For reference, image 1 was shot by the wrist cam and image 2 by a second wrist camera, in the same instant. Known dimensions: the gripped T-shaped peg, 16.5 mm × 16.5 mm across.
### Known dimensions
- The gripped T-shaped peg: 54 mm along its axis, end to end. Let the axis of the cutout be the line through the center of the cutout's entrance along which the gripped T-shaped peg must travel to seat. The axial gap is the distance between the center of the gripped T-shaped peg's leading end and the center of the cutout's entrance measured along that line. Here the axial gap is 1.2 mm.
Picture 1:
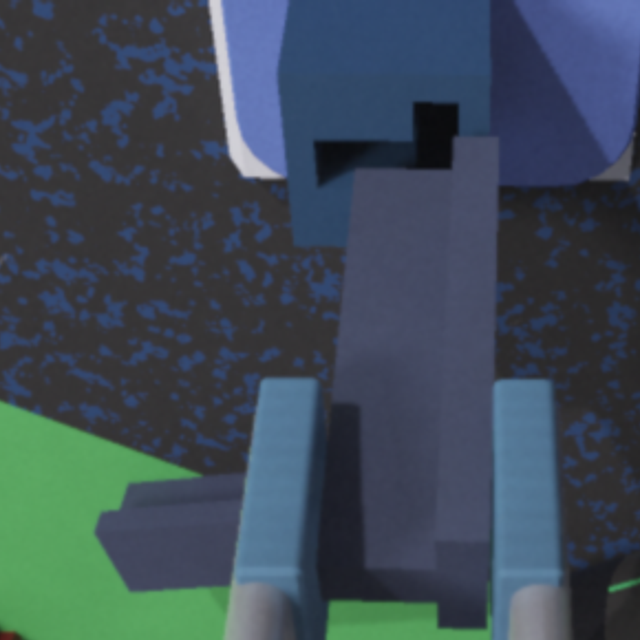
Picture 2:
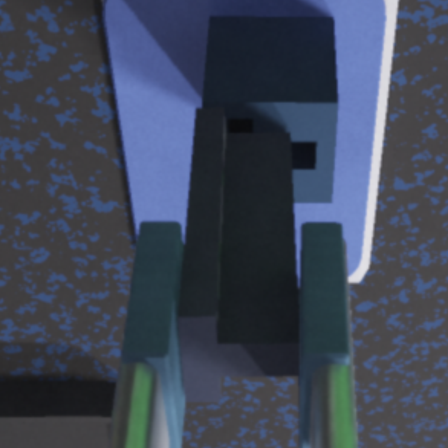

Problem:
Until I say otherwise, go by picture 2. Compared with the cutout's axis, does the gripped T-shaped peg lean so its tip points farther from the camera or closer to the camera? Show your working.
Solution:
If it were straight, the gripped T-shaped peg would be seen about 40° from end-on
It's seen about 32° from end-on
Its rear end leans 40 - 32 = 8° closer to the camera, so its tip points farther from the camera
So: farther
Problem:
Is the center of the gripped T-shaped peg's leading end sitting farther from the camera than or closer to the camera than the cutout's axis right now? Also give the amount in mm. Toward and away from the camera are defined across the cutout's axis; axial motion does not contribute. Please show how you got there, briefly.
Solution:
Picture 2: tip at [244, 148], cutout at [270, 155]
Picture 1: tip at [427, 190], cutout at [387, 165]
Let g be the gap along the axis, d the offset away from picture 2's camera, and s the offset to the right in picture 2
s ≈ -4.7 mm
In picture 2 it looks -1.1 mm out along the axis: 0.65 g + 0.76 d + 0.02 s = -1.1
In picture 1 it looks 2.5 mm out along the axis: 0.57 g - 0.82 d + 0.05 s = 2.5
Solving: g = 1.3 mm, d = -2.4 mm
So: 2.4 mm closer
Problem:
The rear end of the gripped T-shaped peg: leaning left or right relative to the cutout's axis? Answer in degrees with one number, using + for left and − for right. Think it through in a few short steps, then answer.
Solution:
Tip at [244, 148]
50 mm back along its center line: [241, 340]
If it were straight, that would be at [234, 372]
The difference has a component of 6.4 px right
At about 6.95 px/mm, that's 6.4 / 6.95 = 0.9 mm
Its rear end leans asin(0.9 / 50) = 1° that way, so its tip points left
So: -1
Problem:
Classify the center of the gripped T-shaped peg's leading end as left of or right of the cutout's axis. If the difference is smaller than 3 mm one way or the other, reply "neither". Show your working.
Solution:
Tip at [244, 148], cutout at [270, 155]
Gap along the axis ≈ 1.2 mm
Pushed straight in, it lands at [244, 143]
Its miss has a component of 26.3 px left
Scale that way ≈ 5.55 px/mm
Offset = 26.3 / 5.55 = 4.7 mm
So: left
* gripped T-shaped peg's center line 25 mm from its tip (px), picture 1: [417, 354]
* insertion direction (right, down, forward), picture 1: [0.01, -0.75, 0.66]
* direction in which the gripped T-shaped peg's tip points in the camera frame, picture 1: [0.03, -0.84, 0.55]
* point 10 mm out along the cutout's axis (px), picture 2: [269, 193]
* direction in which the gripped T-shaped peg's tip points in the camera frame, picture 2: [-0.02, -0.68, 0.74]
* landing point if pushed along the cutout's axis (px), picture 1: [427, 184]
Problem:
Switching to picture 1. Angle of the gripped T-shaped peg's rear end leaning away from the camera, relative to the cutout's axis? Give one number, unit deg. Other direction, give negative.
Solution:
8
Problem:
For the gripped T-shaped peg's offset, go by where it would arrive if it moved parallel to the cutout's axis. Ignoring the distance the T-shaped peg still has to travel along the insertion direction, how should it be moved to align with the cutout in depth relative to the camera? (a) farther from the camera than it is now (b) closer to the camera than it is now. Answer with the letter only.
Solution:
b
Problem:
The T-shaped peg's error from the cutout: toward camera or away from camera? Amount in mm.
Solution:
Away from camera, 2.3 mm.
